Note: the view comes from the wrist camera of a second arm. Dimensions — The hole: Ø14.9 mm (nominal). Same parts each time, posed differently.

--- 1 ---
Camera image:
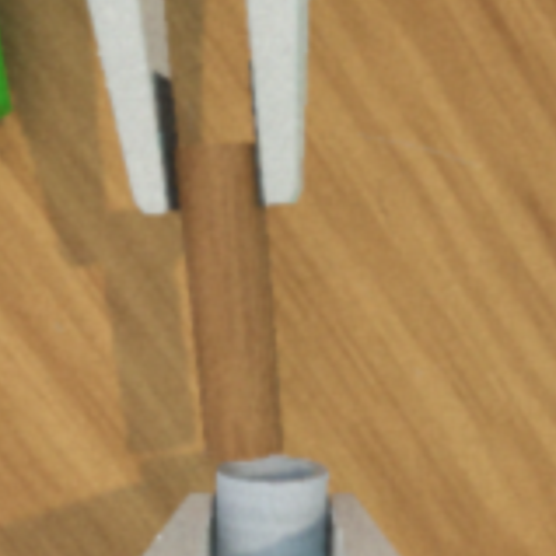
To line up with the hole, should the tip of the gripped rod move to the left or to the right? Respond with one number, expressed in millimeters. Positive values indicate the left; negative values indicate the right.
-5
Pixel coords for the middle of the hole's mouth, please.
[272, 469]
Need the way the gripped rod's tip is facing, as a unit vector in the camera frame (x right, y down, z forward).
[0.08, 0.95, 0.31]
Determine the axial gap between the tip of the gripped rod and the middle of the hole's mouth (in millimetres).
4 mm

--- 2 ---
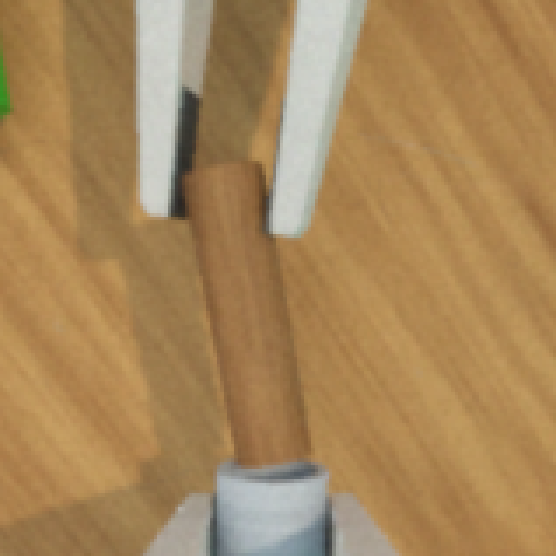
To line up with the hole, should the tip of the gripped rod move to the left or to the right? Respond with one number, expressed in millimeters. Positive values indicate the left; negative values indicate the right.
0
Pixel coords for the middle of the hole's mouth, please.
[272, 469]
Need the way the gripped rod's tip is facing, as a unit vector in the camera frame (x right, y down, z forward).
[0.18, 0.96, 0.22]
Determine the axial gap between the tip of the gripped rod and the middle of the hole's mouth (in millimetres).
2 mm

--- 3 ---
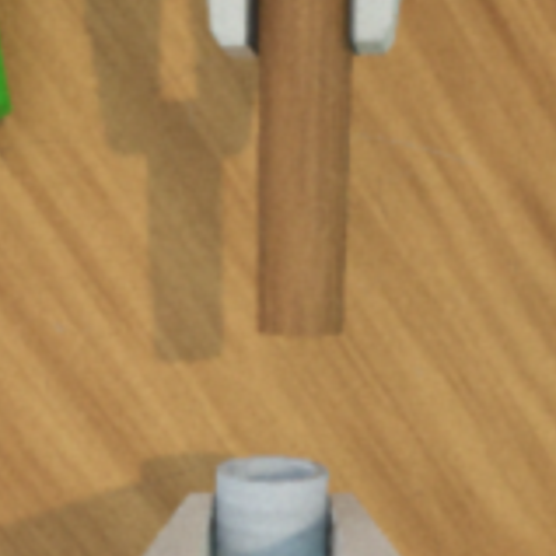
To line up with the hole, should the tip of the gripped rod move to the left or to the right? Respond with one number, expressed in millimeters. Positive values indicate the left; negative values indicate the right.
4
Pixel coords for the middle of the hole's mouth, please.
[272, 469]
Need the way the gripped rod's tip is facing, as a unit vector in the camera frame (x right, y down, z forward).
[-0.01, 0.96, 0.28]
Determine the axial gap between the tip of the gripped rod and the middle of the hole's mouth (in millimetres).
25 mm

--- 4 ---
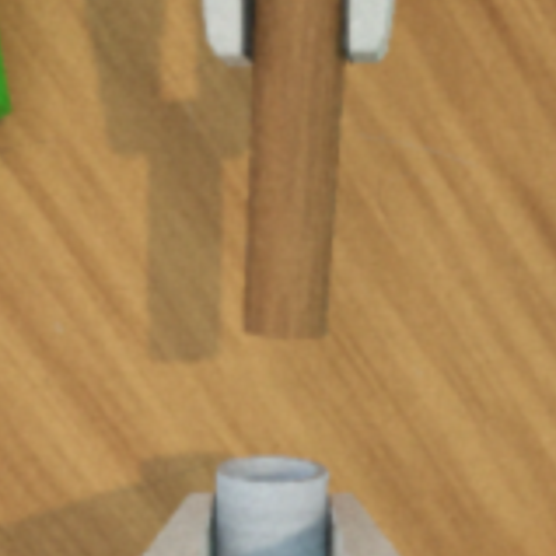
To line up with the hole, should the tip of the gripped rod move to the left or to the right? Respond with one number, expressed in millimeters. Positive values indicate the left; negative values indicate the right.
2
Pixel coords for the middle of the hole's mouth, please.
[272, 469]
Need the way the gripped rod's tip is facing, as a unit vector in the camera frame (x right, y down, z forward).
[-0.05, 0.95, 0.31]
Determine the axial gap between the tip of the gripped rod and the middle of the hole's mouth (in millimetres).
24 mm

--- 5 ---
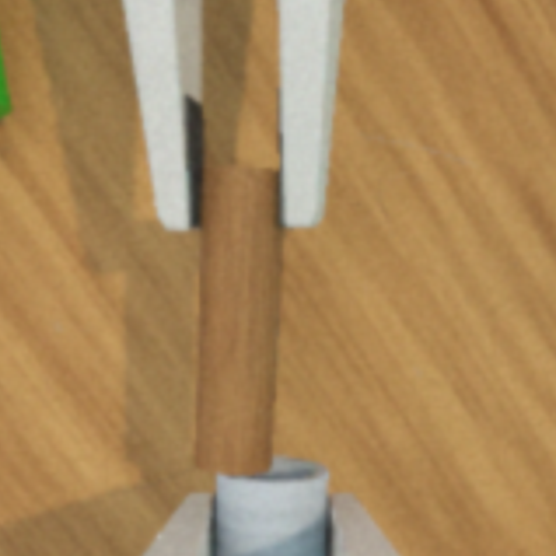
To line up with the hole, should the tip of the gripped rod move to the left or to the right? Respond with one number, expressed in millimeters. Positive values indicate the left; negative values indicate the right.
-7
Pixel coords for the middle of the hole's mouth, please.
[272, 469]
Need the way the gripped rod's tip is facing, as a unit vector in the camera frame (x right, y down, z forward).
[-0.05, 0.96, 0.27]
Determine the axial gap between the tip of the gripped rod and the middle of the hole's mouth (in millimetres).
0 mm

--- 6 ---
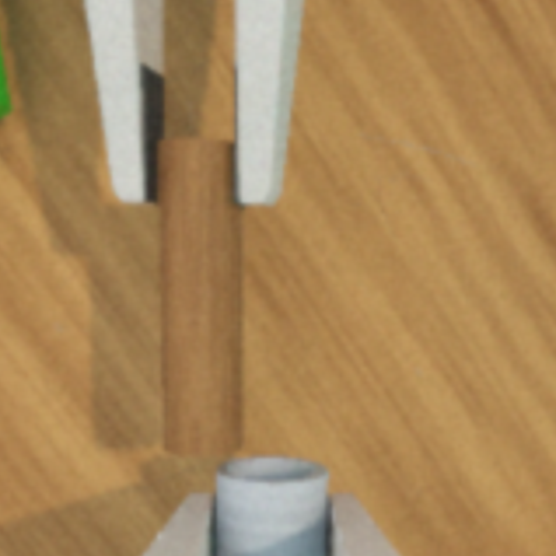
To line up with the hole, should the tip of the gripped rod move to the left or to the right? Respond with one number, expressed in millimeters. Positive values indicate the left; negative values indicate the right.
-12
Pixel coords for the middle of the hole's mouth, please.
[272, 469]
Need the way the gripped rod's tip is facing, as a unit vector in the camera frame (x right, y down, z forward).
[-0.02, 0.97, 0.26]
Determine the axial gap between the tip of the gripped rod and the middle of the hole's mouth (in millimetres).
4 mm
